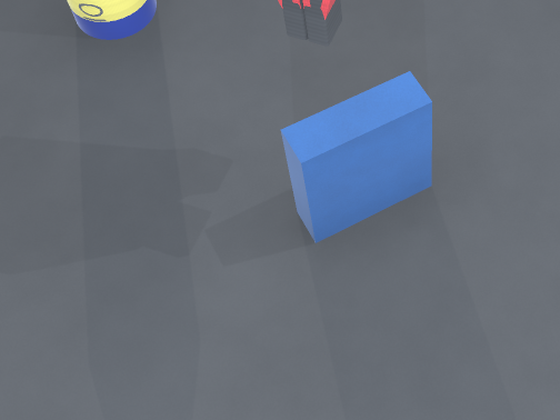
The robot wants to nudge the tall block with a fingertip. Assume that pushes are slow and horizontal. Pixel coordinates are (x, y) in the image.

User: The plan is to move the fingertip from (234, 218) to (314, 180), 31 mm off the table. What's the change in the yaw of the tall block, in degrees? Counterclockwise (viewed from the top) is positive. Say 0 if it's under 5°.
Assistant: 0
